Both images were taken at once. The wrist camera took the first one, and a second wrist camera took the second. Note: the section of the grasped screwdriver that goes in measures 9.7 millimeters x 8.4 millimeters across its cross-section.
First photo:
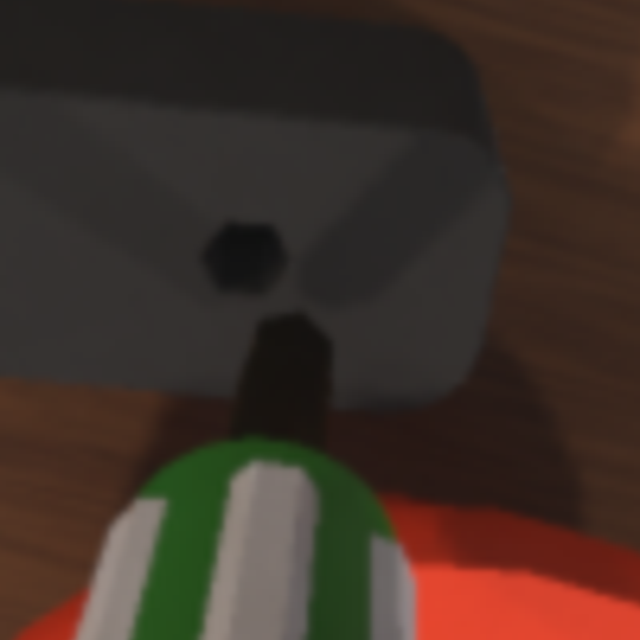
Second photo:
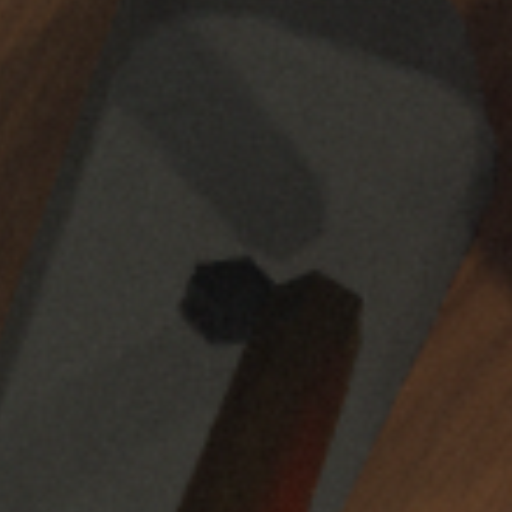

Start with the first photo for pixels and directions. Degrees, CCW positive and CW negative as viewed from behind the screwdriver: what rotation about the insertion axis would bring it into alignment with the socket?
-21°

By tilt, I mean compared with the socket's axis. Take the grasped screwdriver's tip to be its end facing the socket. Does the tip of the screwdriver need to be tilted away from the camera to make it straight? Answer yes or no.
no

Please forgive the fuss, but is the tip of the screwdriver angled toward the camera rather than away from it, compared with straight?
No

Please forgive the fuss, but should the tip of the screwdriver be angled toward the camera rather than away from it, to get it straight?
Yes

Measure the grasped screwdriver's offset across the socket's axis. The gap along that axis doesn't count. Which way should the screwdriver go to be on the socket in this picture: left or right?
left

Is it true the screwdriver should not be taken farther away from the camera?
Yes

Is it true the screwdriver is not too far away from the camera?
No

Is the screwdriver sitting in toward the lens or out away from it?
out

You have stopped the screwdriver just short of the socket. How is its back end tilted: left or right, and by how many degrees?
Left, 4°

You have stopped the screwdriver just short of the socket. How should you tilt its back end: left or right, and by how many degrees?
Right, 4°

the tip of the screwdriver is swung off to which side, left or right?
right
